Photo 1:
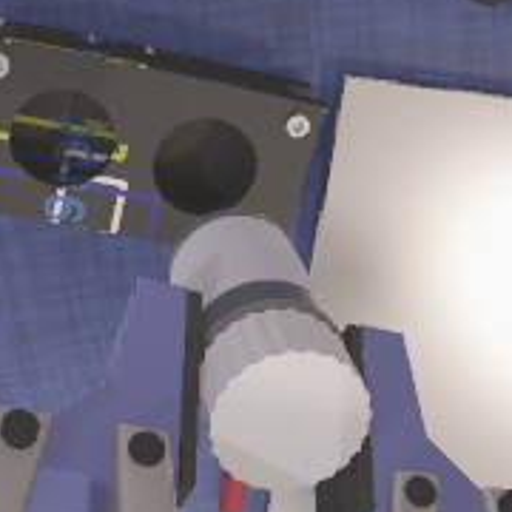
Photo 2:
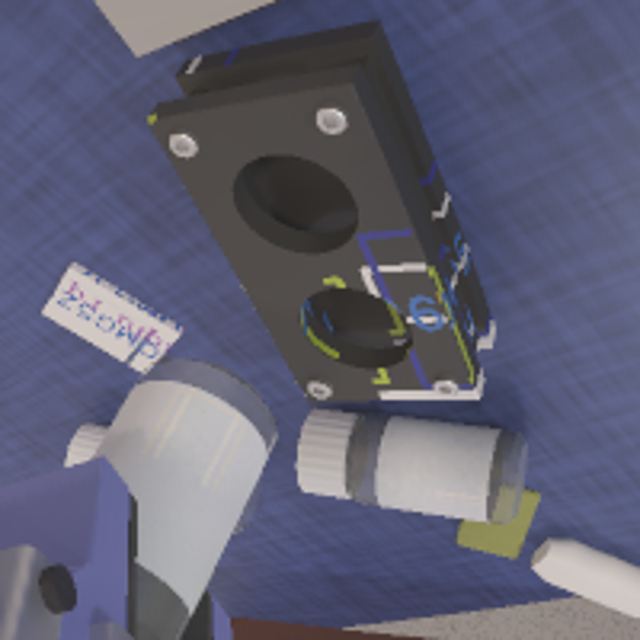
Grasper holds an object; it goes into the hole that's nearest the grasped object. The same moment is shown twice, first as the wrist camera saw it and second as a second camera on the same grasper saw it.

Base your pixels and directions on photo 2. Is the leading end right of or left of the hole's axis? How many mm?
0.5 mm right

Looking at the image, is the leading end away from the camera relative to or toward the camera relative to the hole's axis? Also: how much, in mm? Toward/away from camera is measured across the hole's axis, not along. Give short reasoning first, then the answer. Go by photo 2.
Photo 2: leading end at [213, 398], hole at [294, 206]
Photo 1: leading end at [229, 263], hole at [205, 167]
Let g be the gap along the axis, d the offset away from photo 2's camera, and s the offset to the right in photo 2
s ≈ 0.5 mm
In photo 2 it looks 30.9 mm out along the axis: 0.71 g + 0.7 d = 30.9
In photo 1 it looks 17.5 mm out along the axis: 0.36 g - 0.86 d + 0.36 s = 17.5
Solving: g = 44.9 mm, d = -1.4 mm
Answer: 1.4 mm toward

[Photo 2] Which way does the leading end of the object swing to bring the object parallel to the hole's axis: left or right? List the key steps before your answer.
Leading end at [213, 398]
20 mm back along its center line: [155, 507]
If it were straight, that would be at [164, 509]
The difference has a component of 9.2 px left
At about 7.18 px/mm, that's 9.2 / 7.18 = 1.3 mm
Its rear end leans asin(1.3 / 20) = 4° that way, so its leading end points right
Answer: left
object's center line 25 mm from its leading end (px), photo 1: [253, 325]
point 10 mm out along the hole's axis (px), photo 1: [209, 184]
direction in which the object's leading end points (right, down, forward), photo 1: [-0.18, -0.46, 0.87]
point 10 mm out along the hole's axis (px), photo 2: [278, 244]
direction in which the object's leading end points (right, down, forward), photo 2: [0.41, -0.77, 0.49]
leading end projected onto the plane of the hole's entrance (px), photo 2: [299, 201]
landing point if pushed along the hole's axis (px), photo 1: [207, 173]

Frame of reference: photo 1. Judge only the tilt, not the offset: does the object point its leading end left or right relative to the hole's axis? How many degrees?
3° left
